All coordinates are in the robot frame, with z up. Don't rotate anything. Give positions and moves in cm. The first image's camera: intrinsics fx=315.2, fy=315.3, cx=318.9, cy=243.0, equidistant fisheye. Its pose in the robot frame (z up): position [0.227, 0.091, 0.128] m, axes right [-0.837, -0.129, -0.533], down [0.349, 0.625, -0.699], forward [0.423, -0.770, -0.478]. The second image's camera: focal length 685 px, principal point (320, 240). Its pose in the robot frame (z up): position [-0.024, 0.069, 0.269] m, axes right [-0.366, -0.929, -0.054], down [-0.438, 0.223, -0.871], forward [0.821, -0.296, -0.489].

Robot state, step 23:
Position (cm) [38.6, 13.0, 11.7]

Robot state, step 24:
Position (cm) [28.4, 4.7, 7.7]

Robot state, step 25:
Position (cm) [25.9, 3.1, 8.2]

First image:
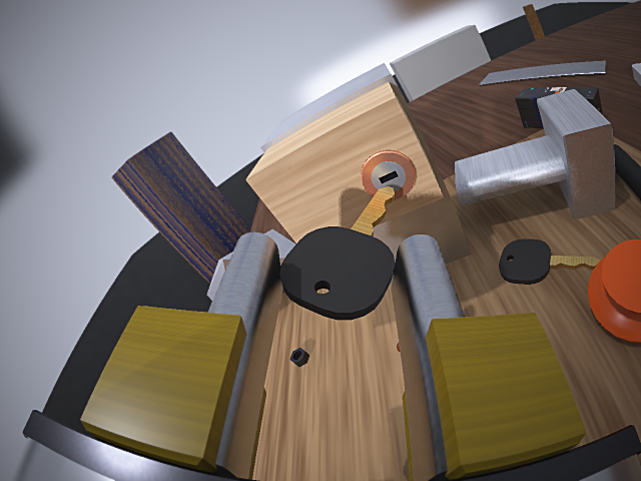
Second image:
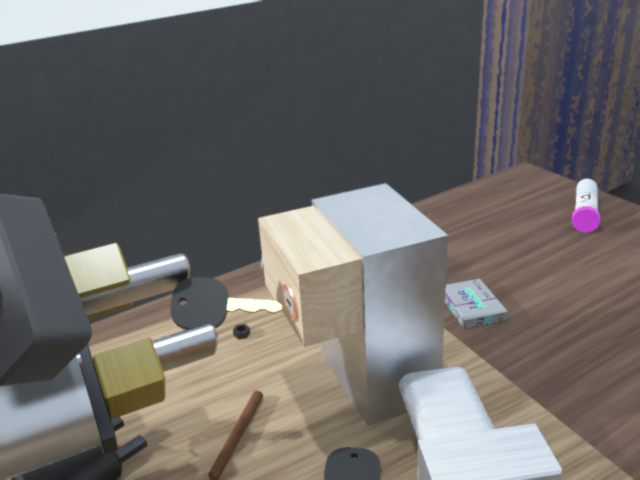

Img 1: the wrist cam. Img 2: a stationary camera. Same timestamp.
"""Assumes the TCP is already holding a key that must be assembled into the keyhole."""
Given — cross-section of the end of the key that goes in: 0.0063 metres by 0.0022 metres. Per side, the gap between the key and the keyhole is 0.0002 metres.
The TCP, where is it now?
[25.9, 3.1, 8.2]
